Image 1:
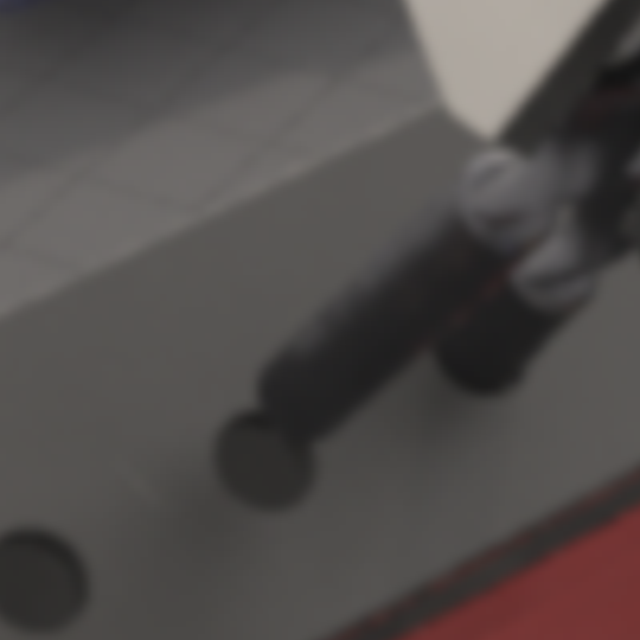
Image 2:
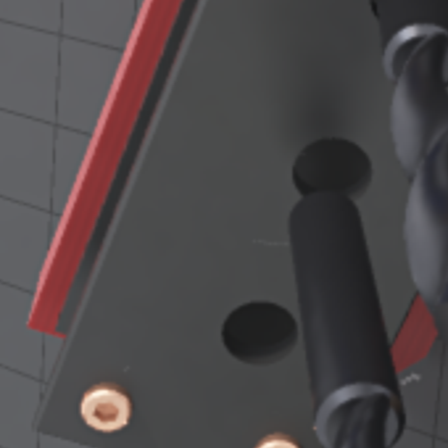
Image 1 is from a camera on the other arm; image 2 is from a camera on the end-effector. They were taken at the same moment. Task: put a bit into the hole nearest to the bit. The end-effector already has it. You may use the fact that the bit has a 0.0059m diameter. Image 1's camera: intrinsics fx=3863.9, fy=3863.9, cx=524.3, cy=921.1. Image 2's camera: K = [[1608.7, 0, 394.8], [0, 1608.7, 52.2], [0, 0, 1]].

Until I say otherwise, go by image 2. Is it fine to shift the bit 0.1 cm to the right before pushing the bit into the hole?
No. Swing the bit's rear end 3.9 degrees to the left and 2.9 degrees away from the viewer, pivoting on its leading end. Then make that move, and slide it straight in.
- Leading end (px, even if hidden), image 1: (297, 401)
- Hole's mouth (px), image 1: (265, 460)
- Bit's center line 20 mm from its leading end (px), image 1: (442, 265)
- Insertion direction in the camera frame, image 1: [-0.38, 0.27, 0.89]
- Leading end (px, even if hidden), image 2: (324, 219)
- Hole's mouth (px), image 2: (332, 173)
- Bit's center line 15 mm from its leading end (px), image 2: (341, 316)
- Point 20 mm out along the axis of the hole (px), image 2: (338, 304)
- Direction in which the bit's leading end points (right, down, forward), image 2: [-0.13, -0.37, 0.92]
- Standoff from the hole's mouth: 0.8 cm
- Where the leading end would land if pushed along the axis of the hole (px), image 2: (322, 172)
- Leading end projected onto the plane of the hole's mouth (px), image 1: (255, 450)
